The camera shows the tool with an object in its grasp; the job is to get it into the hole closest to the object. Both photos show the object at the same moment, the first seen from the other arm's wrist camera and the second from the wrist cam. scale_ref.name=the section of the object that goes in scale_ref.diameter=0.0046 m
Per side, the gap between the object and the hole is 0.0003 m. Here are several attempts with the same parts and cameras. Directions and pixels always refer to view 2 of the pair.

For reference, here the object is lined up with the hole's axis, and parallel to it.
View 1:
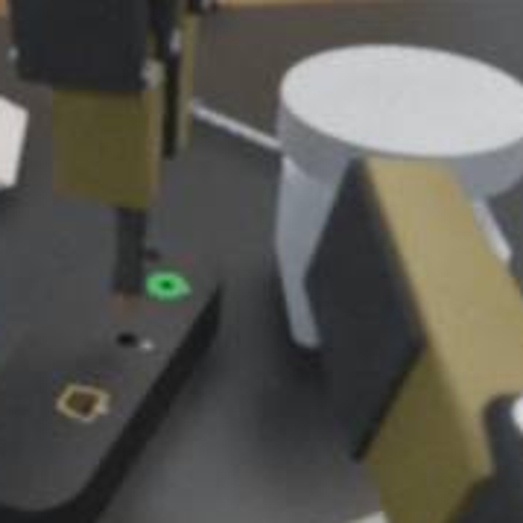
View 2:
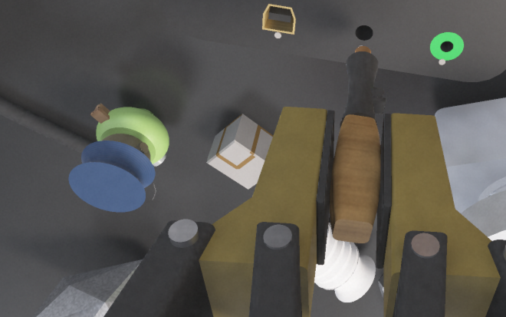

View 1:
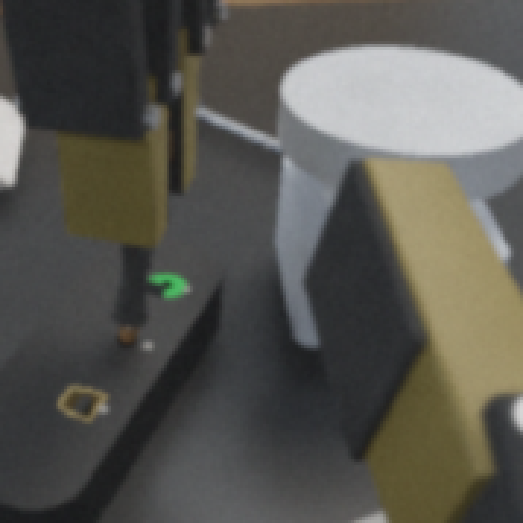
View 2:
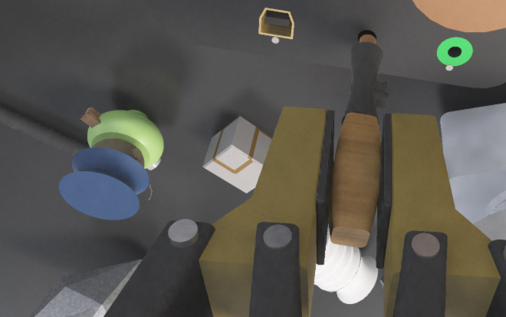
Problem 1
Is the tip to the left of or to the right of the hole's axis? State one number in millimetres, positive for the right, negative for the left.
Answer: 0

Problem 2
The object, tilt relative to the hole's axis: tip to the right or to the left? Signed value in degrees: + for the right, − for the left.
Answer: 1

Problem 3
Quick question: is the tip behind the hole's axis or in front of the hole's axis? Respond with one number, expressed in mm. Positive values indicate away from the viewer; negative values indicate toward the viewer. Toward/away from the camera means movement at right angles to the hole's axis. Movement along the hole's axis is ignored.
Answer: 0

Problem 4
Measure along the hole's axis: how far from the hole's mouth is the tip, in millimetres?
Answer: 1 mm

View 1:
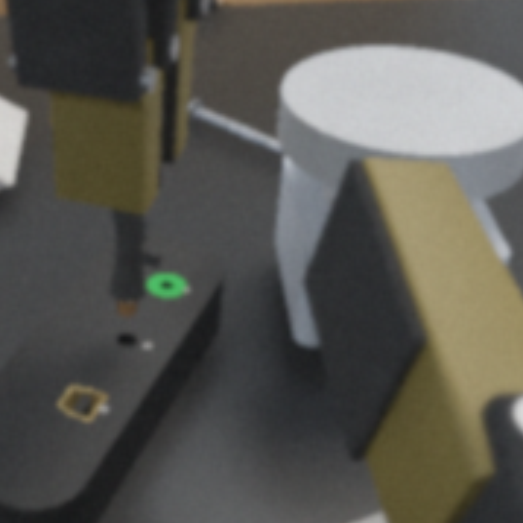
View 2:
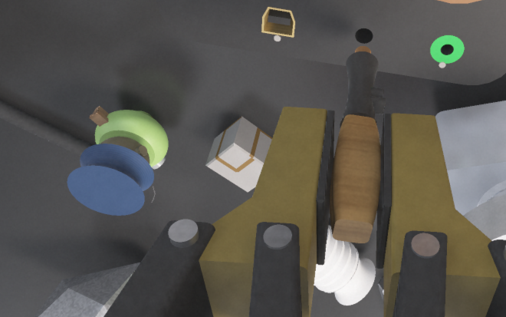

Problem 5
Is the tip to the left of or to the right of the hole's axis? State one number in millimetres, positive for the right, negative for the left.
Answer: 0

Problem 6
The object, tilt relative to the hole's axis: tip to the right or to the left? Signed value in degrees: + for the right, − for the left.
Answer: 0

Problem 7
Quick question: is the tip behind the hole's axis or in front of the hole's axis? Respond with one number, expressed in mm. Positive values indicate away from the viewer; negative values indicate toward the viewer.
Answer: 0

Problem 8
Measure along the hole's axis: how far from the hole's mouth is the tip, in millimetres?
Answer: 9 mm

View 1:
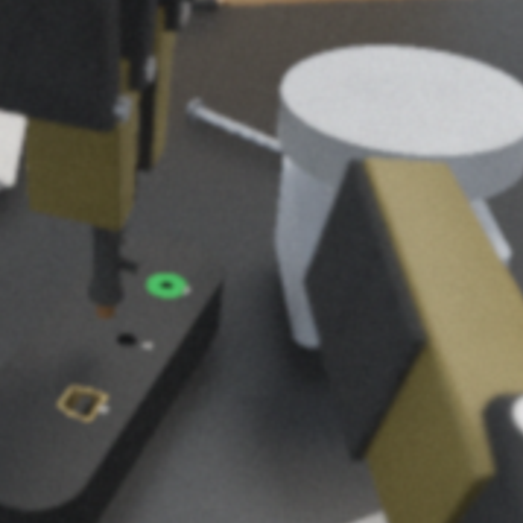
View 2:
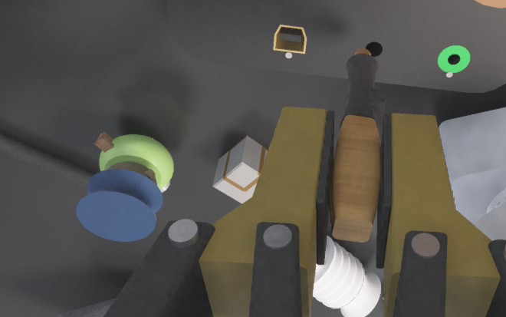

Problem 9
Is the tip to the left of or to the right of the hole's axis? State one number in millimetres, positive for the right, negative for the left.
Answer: -3

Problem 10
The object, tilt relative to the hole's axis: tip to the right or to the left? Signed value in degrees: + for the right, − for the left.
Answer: 4

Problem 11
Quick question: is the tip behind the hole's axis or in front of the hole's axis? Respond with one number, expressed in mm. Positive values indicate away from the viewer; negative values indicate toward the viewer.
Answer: -5

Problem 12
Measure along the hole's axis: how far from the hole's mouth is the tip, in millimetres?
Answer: 10 mm
